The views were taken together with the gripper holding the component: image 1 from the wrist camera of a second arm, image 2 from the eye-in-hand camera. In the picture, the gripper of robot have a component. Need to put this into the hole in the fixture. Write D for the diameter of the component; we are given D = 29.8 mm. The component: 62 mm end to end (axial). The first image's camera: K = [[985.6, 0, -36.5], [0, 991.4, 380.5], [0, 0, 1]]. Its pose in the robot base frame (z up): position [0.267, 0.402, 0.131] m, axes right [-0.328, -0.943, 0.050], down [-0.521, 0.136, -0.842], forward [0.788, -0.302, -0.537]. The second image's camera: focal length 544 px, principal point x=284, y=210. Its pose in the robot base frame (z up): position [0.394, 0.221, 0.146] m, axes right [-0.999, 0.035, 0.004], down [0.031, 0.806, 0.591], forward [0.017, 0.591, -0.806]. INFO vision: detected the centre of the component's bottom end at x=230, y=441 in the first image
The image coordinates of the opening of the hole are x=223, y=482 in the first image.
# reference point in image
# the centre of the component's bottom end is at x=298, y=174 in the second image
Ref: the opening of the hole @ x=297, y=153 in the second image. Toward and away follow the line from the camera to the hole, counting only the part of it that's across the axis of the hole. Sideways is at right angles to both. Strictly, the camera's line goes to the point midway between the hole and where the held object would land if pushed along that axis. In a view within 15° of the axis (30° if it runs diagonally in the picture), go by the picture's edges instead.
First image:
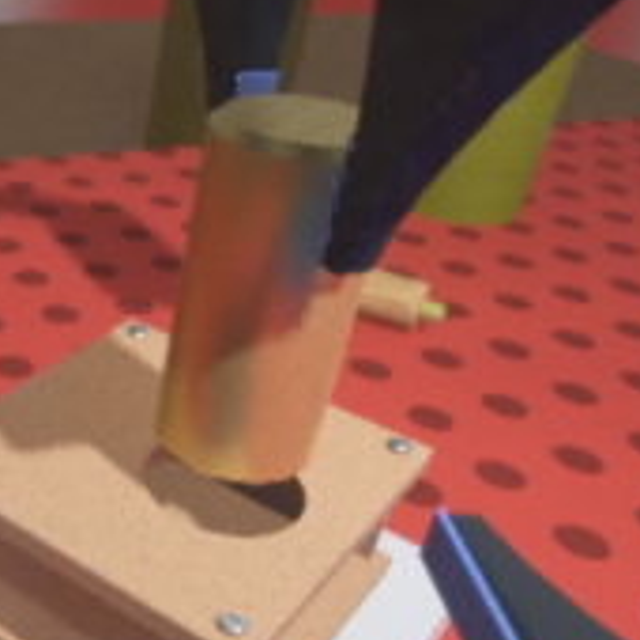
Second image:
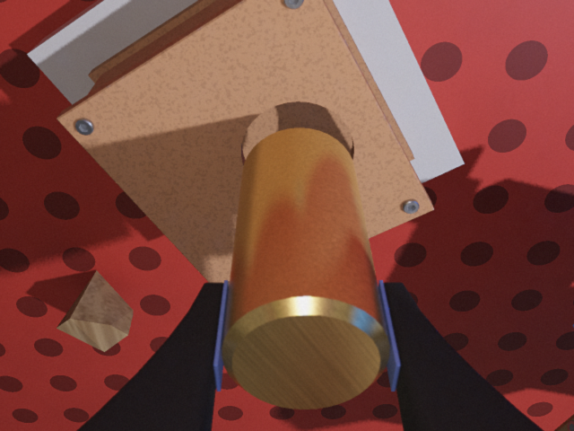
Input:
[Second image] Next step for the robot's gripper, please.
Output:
It's lined up and straight, so slide it straight in.
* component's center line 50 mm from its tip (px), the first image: x=290, y=191
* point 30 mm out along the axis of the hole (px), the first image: x=255, y=350
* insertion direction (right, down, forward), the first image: [-0.05, 0.84, 0.54]
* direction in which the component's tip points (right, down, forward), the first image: [-0.05, 0.84, 0.53]
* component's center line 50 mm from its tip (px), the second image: x=303, y=314
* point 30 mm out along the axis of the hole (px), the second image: x=300, y=218
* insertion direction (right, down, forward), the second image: [0.00, -0.59, 0.81]
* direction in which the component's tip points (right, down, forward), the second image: [0.00, -0.59, 0.81]
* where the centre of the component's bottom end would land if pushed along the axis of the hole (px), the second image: x=297, y=155
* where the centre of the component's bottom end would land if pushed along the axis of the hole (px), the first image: x=220, y=483
